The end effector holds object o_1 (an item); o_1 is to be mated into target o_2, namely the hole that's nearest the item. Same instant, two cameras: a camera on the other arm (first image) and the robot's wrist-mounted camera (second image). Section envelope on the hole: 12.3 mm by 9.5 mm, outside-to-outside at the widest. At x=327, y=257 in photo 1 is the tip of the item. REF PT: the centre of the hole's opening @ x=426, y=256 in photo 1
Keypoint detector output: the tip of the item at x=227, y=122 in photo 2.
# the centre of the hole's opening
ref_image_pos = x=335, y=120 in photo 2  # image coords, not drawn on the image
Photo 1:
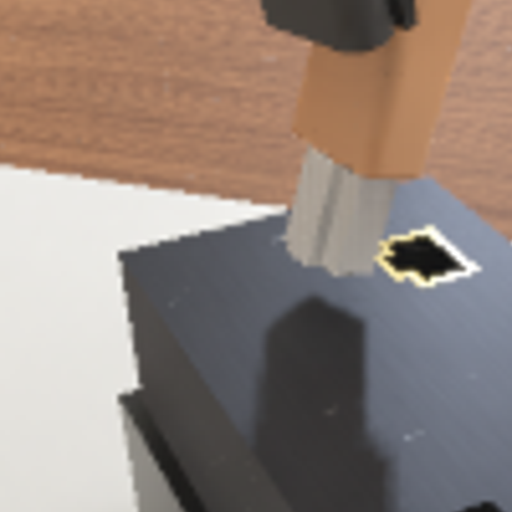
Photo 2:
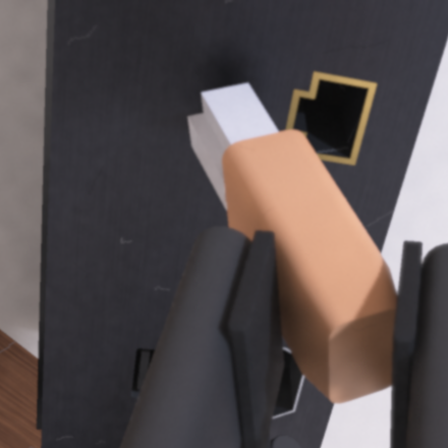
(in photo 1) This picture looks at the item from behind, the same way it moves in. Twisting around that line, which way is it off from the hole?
Counterclockwise.

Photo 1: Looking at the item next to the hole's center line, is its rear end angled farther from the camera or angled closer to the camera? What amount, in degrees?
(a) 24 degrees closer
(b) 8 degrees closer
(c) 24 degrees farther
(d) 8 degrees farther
d

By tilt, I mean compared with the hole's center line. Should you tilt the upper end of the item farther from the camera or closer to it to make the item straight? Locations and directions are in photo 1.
closer

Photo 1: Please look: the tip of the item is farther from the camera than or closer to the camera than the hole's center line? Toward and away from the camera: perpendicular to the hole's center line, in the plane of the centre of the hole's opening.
Closer

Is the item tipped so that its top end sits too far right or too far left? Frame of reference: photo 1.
right
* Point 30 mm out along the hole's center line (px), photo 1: x=425, y=56
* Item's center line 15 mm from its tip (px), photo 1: x=354, y=154
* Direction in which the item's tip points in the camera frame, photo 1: [-0.27, 0.87, 0.42]
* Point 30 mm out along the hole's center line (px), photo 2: x=356, y=248
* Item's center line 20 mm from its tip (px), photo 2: x=279, y=210
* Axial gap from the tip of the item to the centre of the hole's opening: 4 mm
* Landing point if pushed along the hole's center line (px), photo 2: x=227, y=105
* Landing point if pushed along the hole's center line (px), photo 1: x=329, y=285
